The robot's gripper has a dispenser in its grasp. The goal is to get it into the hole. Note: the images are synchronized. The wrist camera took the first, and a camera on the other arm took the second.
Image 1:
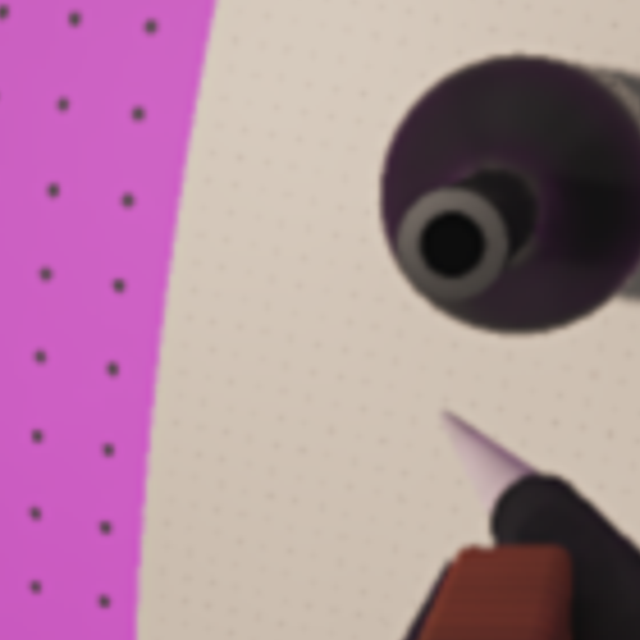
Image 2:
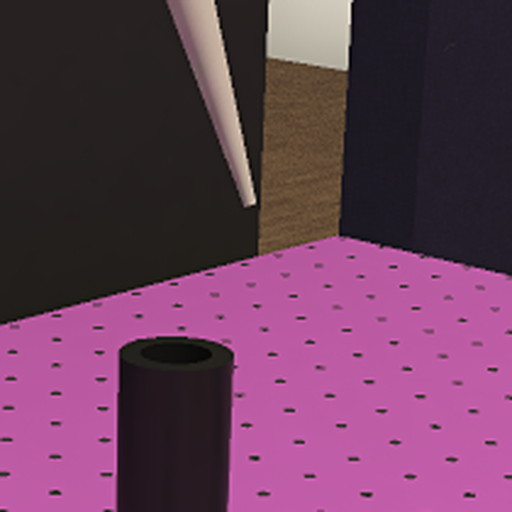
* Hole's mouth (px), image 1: [452, 244]
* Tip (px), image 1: [444, 415]
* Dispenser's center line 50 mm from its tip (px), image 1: [541, 525]
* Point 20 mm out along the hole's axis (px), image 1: [428, 262]
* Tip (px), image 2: [250, 204]
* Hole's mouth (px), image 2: [176, 353]
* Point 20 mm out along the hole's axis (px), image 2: [179, 219]
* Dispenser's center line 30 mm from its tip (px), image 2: [193, 10]
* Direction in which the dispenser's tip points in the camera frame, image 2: [0.29, 0.94, 0.18]
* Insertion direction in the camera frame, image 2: [-0.03, 0.92, 0.39]
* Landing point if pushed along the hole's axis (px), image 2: [245, 317]
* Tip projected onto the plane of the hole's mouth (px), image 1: [463, 386]
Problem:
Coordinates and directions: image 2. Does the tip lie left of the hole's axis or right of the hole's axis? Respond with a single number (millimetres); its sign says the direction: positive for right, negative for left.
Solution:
10.4
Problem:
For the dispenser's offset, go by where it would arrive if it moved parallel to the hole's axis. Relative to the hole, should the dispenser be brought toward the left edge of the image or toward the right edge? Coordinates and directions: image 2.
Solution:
It should be brought toward the left edge.
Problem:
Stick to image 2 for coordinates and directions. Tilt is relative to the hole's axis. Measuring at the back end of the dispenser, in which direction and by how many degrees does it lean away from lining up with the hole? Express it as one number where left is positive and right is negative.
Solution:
+19°
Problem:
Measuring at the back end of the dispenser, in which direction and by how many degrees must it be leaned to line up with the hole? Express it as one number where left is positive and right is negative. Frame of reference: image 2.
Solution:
-19°
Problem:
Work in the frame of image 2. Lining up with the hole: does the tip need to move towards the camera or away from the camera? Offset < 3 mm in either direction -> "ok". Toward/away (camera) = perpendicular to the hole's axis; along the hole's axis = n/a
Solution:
Towards
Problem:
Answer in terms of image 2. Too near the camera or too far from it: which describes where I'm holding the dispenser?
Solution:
Too far from it.
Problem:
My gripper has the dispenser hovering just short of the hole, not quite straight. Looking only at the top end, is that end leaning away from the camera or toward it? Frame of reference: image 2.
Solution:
Away from the camera.
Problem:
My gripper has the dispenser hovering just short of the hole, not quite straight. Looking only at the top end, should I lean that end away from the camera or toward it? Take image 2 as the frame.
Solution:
Toward the camera.
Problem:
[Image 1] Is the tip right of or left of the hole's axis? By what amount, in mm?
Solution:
Right, 0.5 mm
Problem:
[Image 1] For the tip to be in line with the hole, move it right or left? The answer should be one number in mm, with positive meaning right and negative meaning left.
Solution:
-0.5
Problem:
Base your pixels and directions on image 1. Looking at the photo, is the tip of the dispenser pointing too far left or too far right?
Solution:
It's pointing too far left.
